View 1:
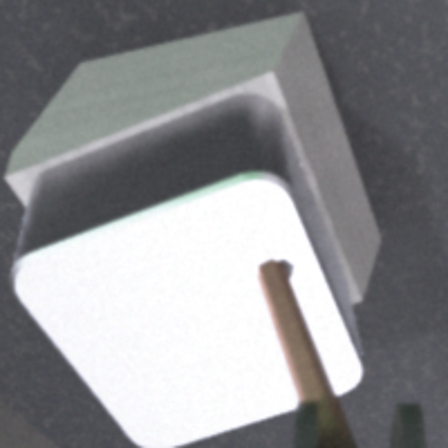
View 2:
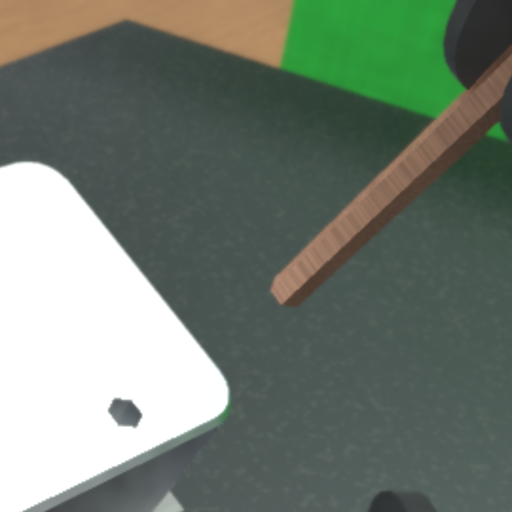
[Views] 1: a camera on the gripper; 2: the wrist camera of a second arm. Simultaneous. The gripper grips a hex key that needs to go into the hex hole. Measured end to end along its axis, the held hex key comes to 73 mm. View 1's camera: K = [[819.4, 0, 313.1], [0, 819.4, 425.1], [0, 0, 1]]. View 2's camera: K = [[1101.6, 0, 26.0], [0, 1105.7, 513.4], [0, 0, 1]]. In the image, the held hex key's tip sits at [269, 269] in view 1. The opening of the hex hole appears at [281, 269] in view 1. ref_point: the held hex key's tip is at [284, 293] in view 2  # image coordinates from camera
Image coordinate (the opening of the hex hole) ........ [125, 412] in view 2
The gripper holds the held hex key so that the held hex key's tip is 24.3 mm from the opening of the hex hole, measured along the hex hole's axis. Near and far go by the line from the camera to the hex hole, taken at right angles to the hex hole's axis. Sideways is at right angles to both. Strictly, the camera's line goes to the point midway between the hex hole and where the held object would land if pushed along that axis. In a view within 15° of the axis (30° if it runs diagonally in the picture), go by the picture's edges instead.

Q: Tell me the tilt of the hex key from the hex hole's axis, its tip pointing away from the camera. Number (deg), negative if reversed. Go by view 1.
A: 3

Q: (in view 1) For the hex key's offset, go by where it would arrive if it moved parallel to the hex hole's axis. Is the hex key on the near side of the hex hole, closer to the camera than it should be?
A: Yes

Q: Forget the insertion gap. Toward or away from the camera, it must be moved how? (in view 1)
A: Away from the camera

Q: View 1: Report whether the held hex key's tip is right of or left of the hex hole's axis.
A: Left

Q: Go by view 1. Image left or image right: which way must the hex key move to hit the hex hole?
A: Image right

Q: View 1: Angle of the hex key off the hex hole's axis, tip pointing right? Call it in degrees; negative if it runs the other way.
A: -8

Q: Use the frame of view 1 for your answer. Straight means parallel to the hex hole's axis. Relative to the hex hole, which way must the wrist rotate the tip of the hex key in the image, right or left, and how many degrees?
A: Right, 8 degrees

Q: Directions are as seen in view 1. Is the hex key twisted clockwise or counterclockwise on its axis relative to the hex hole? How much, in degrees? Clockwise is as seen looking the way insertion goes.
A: Counterclockwise, 2°
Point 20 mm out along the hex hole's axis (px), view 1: [289, 333]
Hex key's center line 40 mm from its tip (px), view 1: [328, 429]
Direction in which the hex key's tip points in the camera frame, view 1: [-0.24, -0.67, 0.70]
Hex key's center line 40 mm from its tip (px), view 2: [478, 109]
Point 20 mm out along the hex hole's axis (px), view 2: [175, 334]
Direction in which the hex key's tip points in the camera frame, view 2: [-0.37, 0.37, 0.85]
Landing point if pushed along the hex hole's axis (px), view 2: [214, 388]
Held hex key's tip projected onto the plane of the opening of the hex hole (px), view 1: [260, 192]
